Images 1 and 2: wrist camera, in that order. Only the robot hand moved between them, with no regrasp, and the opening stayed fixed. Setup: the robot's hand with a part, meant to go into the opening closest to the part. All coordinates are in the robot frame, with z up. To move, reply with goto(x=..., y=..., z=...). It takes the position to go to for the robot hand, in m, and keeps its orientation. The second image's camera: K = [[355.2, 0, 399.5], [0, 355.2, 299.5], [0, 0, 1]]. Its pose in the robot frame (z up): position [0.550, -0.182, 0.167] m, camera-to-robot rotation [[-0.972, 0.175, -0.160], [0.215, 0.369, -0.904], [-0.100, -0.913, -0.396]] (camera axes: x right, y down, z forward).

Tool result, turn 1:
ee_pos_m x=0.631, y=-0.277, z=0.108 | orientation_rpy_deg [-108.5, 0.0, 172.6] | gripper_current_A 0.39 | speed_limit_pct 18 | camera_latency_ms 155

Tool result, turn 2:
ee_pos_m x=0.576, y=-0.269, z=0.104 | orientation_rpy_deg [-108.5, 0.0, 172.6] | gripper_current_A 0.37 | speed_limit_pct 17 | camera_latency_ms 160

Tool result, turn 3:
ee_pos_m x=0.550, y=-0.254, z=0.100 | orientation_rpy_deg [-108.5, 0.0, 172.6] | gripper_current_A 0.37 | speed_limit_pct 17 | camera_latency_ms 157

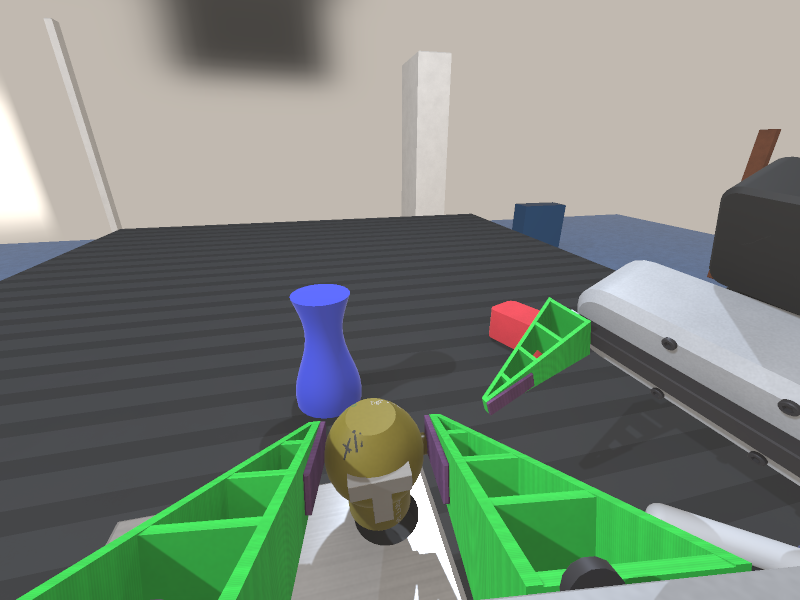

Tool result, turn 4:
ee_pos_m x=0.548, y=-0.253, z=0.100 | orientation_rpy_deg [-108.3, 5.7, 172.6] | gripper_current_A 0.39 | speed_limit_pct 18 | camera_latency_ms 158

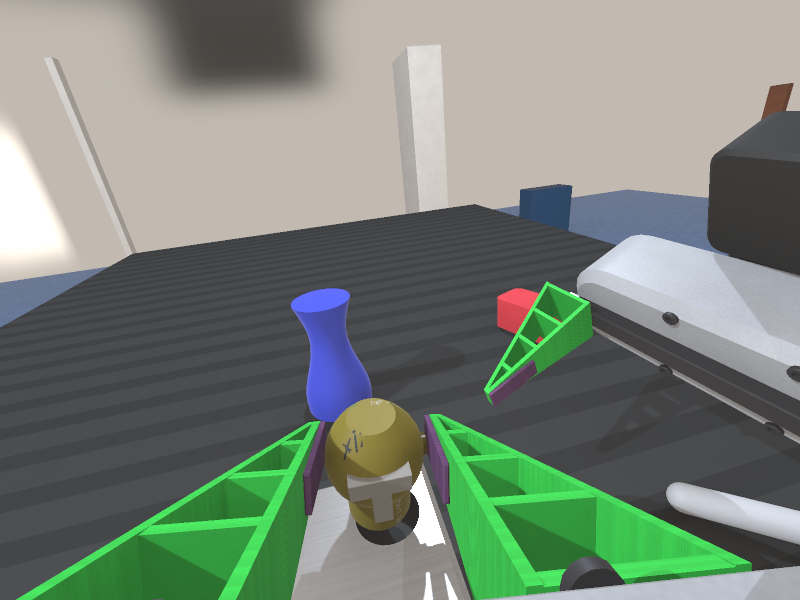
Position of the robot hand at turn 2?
x=0.576, y=-0.269, z=0.104

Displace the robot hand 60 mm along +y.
goto(x=0.548, y=-0.193, z=0.100)
